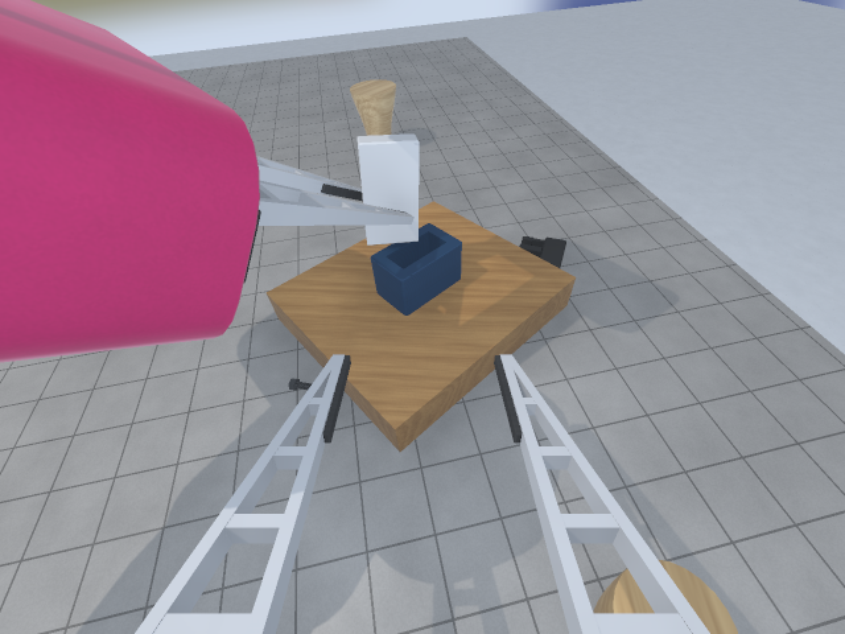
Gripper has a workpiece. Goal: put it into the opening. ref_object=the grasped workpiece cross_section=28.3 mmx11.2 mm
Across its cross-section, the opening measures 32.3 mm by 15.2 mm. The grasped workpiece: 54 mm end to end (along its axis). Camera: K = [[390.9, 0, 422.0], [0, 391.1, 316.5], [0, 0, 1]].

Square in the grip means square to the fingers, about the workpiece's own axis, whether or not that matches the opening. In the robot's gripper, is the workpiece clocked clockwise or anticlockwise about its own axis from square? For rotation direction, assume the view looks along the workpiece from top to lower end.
Clockwise

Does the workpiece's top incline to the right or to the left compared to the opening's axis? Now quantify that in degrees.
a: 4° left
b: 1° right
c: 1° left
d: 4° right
d

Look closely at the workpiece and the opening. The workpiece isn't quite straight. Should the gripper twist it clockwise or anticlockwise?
anticlockwise

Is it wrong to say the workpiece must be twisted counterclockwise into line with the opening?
No

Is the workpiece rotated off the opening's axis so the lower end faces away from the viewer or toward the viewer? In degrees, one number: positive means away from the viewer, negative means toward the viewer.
-5

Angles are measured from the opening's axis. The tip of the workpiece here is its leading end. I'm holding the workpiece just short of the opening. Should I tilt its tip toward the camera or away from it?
Away from the camera.

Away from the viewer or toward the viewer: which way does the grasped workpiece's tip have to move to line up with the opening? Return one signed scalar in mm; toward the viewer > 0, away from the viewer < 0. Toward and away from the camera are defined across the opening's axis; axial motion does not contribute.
8.0
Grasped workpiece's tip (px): (391,239)
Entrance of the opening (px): (416,249)
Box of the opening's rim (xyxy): [385, 231, 446, 269]
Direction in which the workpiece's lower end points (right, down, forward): [-0.02, 0.75, 0.67]
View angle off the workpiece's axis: 60°
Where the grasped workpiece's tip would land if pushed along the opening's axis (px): (392,243)
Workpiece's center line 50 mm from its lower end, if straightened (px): (380,151)
